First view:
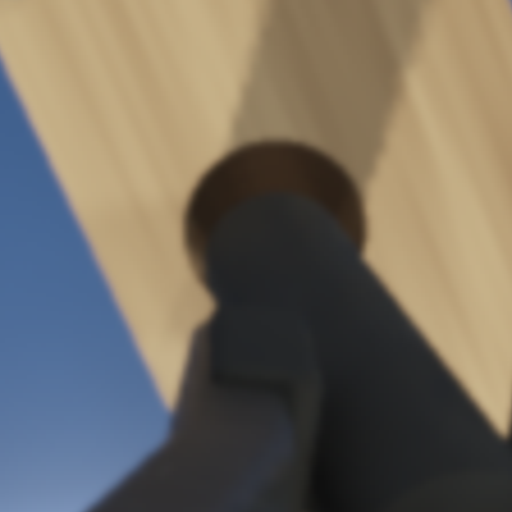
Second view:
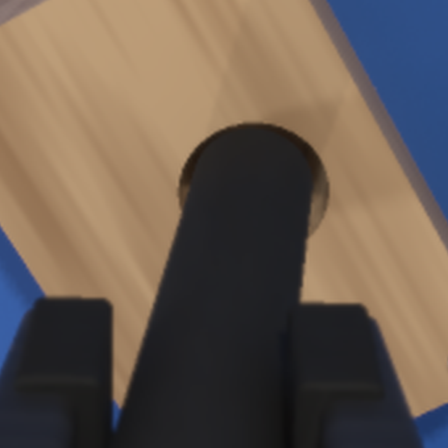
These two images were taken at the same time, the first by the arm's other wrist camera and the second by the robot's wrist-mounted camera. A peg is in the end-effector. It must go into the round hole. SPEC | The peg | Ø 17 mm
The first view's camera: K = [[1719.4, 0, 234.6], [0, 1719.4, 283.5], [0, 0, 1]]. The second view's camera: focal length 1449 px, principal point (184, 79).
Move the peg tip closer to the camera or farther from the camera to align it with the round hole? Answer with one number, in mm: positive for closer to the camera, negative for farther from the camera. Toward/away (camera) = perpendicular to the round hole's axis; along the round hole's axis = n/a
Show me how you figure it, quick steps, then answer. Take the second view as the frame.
The second view: tip at (254, 178), round hole at (253, 192)
The first view: tip at (273, 259), round hole at (275, 230)
Let g be the gap along the axis, d the offset away from the second view's camera, and s the offset to the right in the second view
s ≈ 0.2 mm
In the second view it looks -2.0 mm out along the axis: 0.41 g + 0.91 d = -2.0
In the first view it looks 3.2 mm out along the axis: 0.25 g - 0.94 d - 0.23 s = 3.2
Solving: g = 1.8 mm, d = -3.0 mm
So: -3.0
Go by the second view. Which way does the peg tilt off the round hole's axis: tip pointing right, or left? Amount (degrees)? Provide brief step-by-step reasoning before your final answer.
Tip at (254, 178)
50 mm back along its center line: (217, 356)
If it were straight, that would be at (265, 359)
The difference has a component of 48.0 px left
At about 9.03 px/mm, that's 48.0 / 9.03 = 5.3 mm
Its tail end leans asin(5.3 / 50) = 6° that way, so its tip points right
So: Right, 6°
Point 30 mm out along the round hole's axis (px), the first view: (290, 301)
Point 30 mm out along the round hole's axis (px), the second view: (259, 290)
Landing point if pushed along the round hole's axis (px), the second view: (253, 173)
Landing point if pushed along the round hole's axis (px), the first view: (272, 255)
